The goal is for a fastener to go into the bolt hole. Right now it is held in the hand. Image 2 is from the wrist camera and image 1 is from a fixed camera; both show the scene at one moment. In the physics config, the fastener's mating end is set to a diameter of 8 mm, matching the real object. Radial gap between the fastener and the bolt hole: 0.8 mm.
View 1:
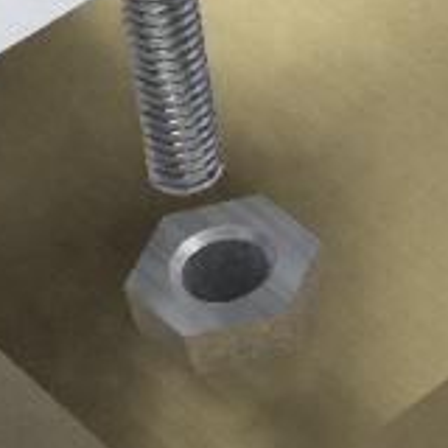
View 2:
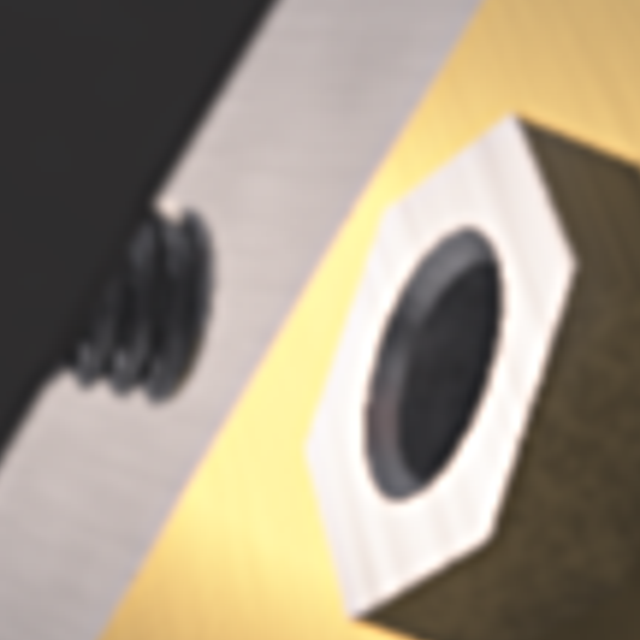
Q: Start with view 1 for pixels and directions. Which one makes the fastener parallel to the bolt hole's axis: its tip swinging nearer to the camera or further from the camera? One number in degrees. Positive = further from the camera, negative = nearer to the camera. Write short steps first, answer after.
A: If it were straight, the fastener would be seen about 47° from end-on
It's seen about 54° from end-on
Its back end leans 54 - 47 = 7° further from the camera, so its tip points nearer to the camera
Final answer: 7
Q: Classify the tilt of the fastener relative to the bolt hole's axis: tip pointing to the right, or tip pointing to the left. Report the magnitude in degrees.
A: 5° left
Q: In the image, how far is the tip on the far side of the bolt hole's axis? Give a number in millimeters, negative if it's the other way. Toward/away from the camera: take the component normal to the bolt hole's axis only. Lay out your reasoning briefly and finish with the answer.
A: View 1: tip at [186, 174], bolt hole at [223, 263]
View 2: tip at [181, 306], bolt hole at [431, 362]
Let g be the gap along the axis, d the offset away from view 1's camera, and s the offset to the right in view 1
s ≈ -1.3 mm
In view 1 it looks 10.2 mm out along the axis: 0.71 g + 0.71 d = 10.2
In view 2 it looks 9.8 mm out along the axis: 0.91 g - 0.23 d + 0.35 s = 9.8
Solving: g = 11.9 mm, d = 2.5 mm
Final answer: 2.5
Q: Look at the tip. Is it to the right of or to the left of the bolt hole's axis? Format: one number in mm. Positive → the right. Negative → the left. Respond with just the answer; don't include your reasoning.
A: -1.3
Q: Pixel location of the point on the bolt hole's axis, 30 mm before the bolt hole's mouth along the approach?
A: [168, 61]
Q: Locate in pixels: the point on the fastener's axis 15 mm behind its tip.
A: [168, 58]
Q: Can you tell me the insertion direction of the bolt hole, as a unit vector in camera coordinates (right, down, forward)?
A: [0.05, 0.72, 0.69]
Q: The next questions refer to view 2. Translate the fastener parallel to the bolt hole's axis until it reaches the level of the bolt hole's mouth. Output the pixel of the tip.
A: [445, 405]
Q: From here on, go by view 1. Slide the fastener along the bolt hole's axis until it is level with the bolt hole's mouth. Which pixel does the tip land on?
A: [207, 251]
